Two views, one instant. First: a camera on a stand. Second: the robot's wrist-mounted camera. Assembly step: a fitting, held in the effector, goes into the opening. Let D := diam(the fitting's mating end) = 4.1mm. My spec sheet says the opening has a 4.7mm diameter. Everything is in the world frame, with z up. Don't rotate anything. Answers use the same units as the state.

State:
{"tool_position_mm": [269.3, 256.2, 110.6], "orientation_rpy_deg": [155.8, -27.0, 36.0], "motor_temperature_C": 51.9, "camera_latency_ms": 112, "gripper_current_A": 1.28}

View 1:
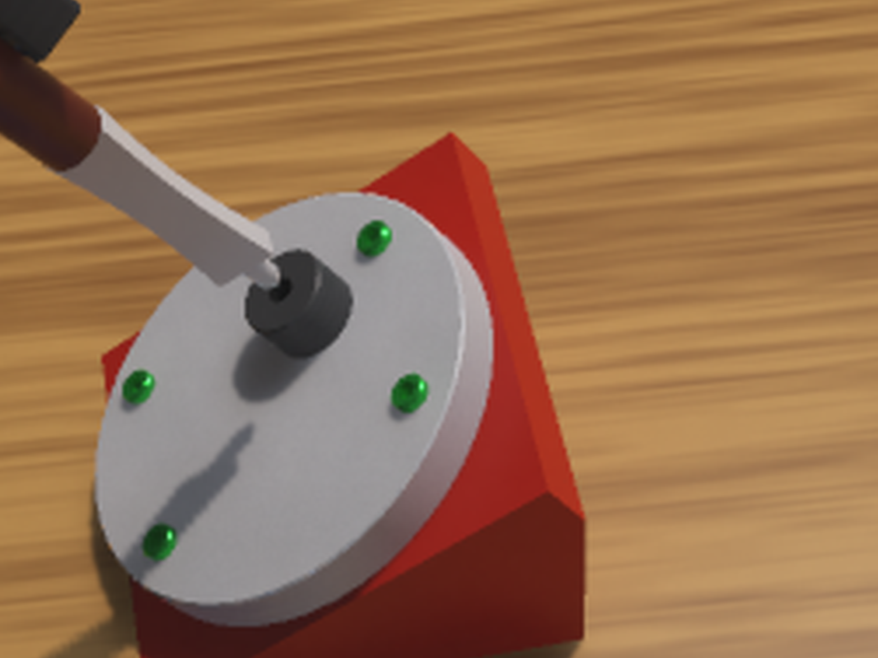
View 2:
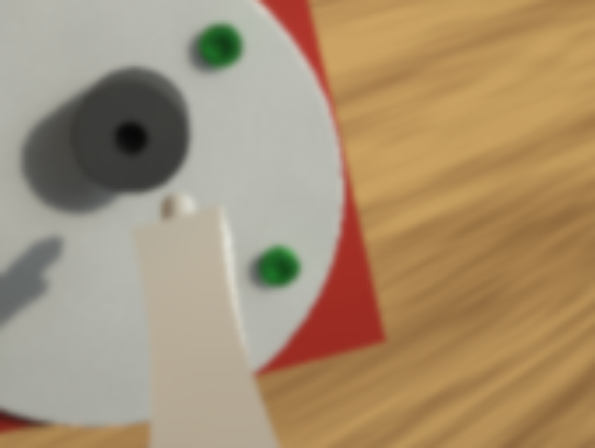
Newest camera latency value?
112 ms
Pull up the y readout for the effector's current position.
256.2
